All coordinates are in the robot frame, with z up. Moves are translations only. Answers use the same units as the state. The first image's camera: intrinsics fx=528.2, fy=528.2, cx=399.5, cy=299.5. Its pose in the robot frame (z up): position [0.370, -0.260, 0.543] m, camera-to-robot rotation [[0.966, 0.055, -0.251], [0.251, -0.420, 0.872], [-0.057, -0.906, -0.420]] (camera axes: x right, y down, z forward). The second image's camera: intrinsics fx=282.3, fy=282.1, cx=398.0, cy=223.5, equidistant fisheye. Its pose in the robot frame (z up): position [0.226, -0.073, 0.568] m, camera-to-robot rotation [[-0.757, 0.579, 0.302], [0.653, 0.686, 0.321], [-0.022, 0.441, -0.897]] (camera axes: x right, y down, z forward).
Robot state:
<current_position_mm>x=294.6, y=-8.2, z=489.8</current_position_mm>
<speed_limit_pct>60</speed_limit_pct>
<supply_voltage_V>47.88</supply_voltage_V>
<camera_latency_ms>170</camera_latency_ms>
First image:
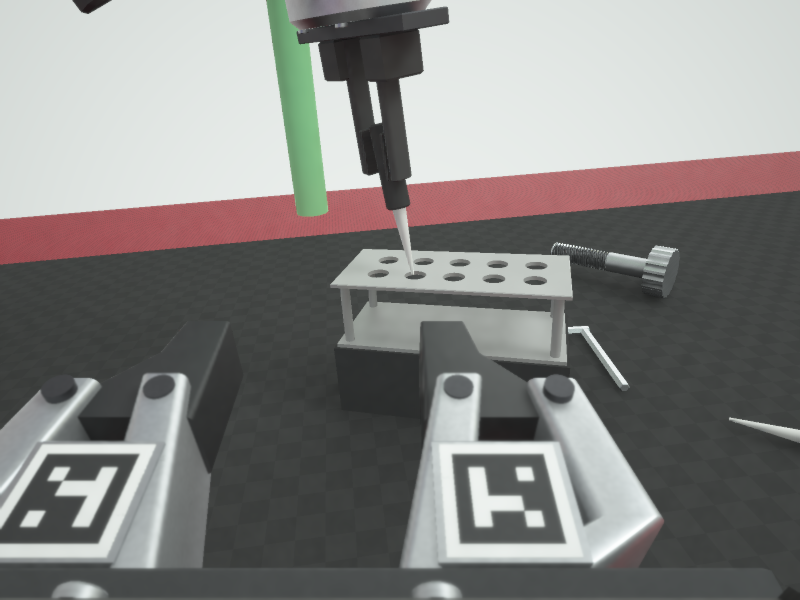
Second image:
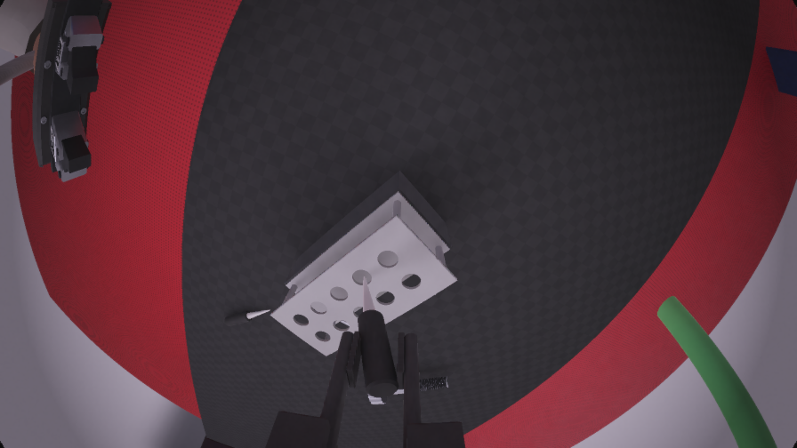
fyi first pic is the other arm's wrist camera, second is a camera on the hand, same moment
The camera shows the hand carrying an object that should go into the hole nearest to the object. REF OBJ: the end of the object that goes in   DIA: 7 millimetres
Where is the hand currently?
x=294.6, y=-8.2, z=489.8
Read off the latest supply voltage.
47.88 V
